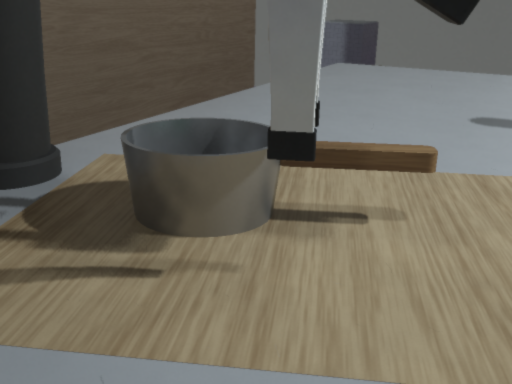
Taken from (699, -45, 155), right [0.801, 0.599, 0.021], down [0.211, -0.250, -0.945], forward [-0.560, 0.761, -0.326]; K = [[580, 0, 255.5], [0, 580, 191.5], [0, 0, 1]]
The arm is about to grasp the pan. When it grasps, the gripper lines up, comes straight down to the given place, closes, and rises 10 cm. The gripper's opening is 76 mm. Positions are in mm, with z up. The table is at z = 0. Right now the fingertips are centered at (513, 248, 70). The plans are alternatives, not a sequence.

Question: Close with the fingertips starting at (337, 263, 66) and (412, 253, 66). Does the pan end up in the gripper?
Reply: No

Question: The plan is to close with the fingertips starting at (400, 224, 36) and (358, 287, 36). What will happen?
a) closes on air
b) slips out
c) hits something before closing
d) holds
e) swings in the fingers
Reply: c

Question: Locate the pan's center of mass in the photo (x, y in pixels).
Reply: (214, 181)

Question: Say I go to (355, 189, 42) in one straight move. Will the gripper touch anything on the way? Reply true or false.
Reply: true

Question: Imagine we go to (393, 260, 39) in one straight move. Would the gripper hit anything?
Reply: Yes
